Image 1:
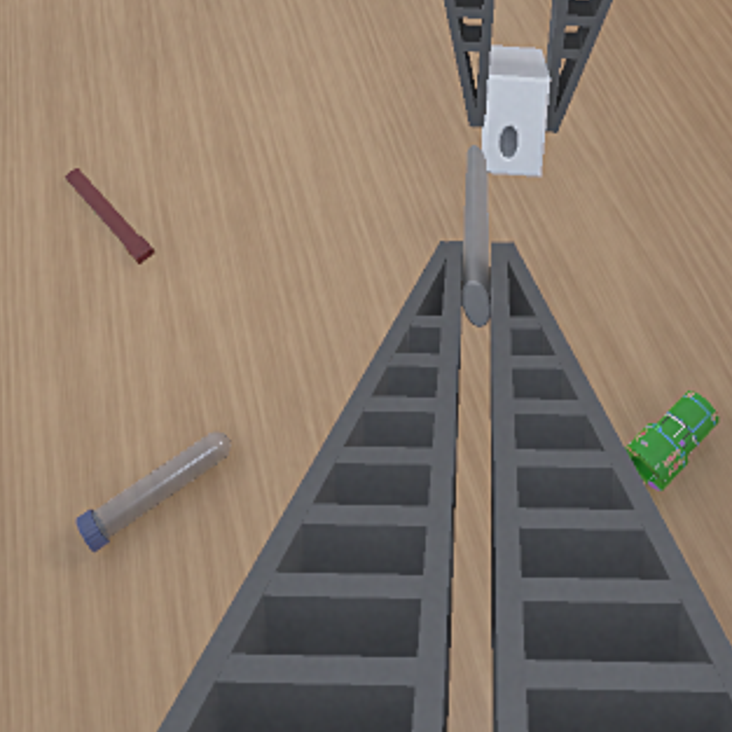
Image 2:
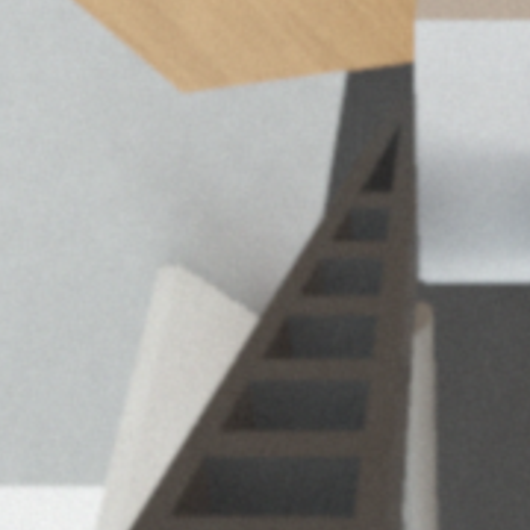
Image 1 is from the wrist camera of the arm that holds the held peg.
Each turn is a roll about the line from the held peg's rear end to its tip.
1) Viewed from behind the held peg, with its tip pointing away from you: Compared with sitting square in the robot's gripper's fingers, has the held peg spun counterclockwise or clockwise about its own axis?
Counterclockwise
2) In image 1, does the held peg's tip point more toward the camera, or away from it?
Away
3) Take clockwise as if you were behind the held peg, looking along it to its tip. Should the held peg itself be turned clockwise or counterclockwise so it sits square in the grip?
Clockwise
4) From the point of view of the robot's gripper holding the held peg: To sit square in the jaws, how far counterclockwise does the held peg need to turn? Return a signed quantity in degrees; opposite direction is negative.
-12
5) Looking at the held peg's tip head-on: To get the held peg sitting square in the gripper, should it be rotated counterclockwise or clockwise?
Counterclockwise
